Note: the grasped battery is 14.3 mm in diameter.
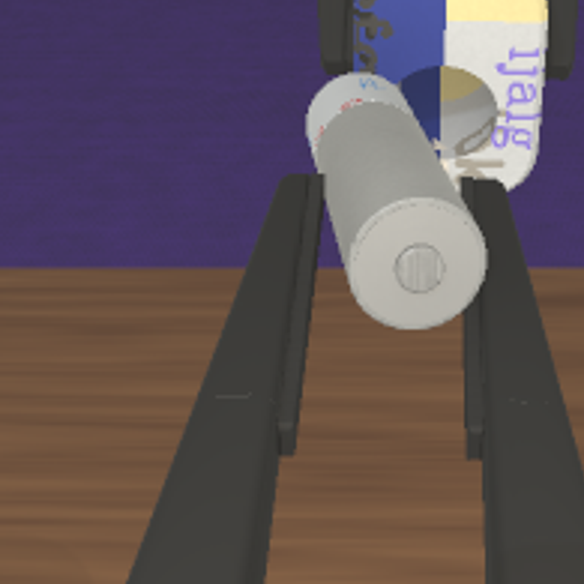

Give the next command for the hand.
Tilt the grasped battery's tail end 9 degrees left and 18 degrees away from the camera, pivoting on its leading end. Shift the grasped battery 11.5 mm right. Then push it straight in.

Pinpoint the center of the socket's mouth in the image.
x=441, y=113

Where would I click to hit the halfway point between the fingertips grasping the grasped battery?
x=392, y=187

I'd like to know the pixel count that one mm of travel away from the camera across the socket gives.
6.0

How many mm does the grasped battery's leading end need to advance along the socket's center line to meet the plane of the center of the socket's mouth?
2.6 mm

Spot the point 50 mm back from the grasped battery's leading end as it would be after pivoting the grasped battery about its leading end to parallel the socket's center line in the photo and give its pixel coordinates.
x=333, y=394

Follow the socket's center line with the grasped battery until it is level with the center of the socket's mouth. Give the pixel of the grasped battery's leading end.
x=359, y=111
